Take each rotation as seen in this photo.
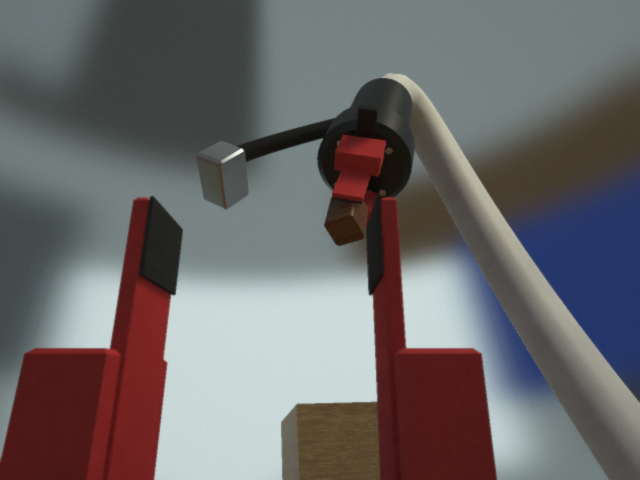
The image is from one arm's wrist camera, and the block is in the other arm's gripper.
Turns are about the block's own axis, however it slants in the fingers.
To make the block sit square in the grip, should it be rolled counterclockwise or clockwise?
clockwise
